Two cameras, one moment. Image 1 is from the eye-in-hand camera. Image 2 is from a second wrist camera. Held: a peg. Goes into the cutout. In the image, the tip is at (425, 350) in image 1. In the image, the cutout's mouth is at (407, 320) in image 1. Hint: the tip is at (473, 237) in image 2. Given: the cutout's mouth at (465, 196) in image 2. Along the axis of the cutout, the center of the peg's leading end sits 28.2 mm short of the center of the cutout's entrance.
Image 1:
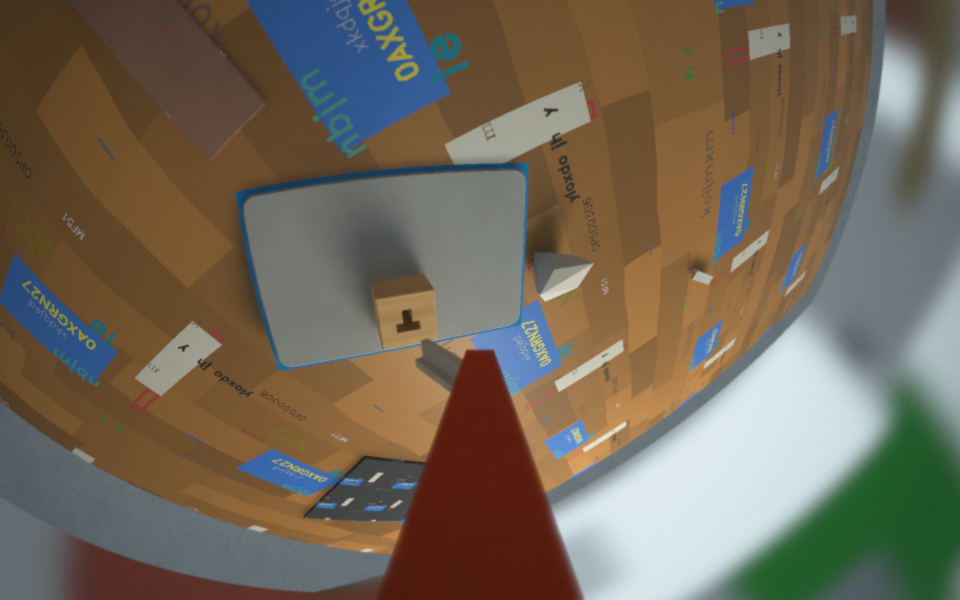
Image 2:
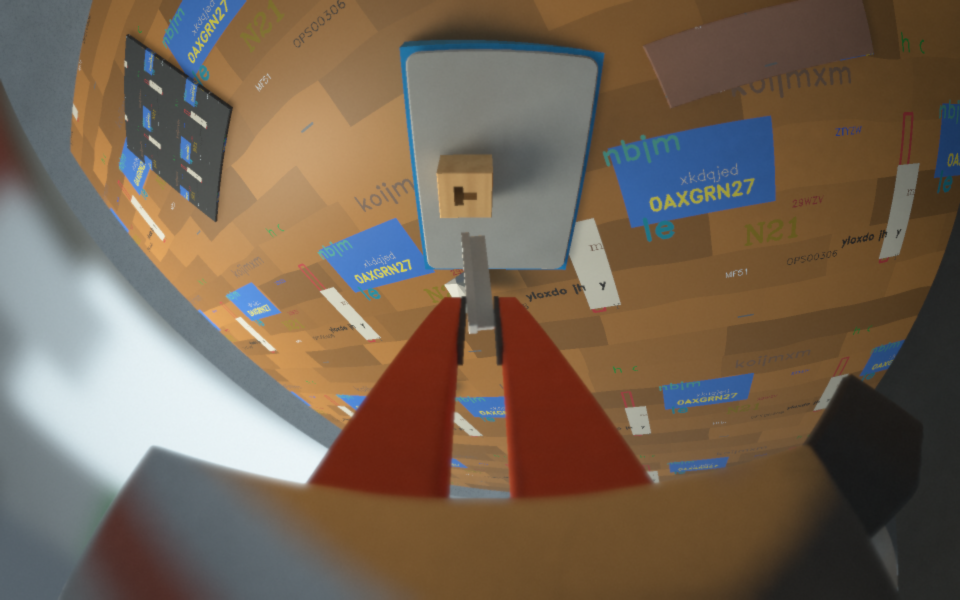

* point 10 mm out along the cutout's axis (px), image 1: (413, 333)
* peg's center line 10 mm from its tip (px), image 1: (443, 362)
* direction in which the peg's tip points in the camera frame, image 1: [-0.65, -0.25, 0.72]
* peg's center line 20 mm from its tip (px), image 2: (477, 287)
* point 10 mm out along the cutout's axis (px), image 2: (464, 209)
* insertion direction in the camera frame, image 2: [0.00, -0.75, 0.67]
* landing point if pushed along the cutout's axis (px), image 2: (474, 196)
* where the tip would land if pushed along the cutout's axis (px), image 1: (407, 312)
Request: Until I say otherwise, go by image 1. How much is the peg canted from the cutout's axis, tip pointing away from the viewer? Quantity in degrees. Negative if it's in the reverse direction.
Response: 0
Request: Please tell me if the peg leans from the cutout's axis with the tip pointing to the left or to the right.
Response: left
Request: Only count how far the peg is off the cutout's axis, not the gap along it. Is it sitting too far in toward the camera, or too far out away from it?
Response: Too far in toward the camera
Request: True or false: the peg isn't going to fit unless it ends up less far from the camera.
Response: False
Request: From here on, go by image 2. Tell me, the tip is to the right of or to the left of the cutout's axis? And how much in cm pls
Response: right, 0.37 cm
